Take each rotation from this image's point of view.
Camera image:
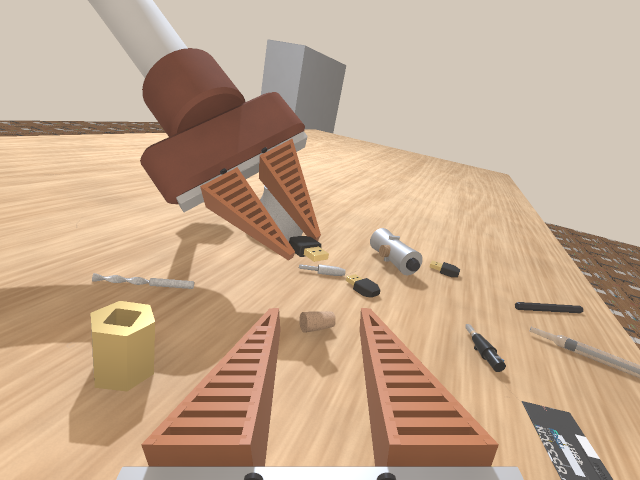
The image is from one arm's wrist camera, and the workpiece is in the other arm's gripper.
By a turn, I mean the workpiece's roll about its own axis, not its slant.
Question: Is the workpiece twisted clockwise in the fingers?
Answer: Yes
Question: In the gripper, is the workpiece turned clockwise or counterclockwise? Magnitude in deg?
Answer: Clockwise, 28°
